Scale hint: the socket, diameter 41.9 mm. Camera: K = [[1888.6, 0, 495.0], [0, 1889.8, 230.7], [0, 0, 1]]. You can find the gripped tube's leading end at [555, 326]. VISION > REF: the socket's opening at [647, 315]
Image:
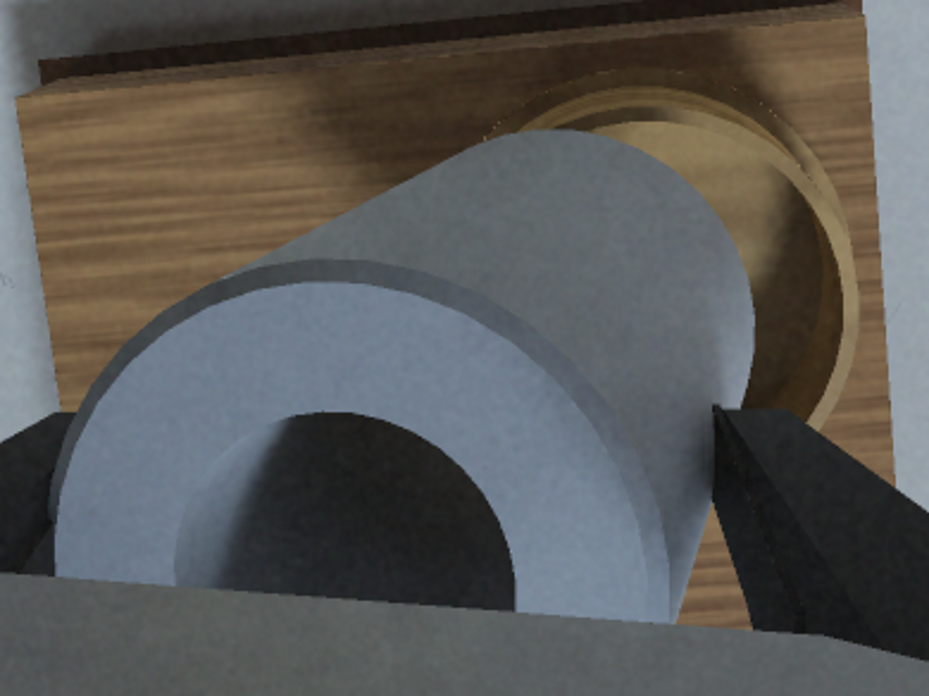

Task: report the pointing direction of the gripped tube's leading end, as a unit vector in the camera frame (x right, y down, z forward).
[0.20, -0.15, 0.97]
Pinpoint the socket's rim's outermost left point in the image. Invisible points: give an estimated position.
[452, 313]
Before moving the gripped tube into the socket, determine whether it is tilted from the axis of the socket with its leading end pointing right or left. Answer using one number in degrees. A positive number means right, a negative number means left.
9
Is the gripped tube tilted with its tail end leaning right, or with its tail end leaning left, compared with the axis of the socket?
left
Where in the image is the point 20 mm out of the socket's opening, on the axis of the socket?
[655, 363]
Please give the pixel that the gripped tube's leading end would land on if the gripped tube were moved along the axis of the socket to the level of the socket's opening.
[557, 290]
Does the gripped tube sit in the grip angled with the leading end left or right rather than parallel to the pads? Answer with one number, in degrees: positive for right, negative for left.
11
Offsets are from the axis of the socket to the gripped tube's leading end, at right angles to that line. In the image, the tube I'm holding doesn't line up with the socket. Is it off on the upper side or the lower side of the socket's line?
upper
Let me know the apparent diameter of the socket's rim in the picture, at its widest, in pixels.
391
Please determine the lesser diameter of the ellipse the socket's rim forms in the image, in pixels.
377
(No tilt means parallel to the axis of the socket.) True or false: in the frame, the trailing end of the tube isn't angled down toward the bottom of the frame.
True
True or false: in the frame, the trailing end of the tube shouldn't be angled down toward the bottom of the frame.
False
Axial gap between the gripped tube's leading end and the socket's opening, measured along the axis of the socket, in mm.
Can't tell exactly from nearly end-on: roughly 4 to 26 mm. A look from the side would settle it.
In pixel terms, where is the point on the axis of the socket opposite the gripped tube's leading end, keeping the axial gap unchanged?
[653, 353]
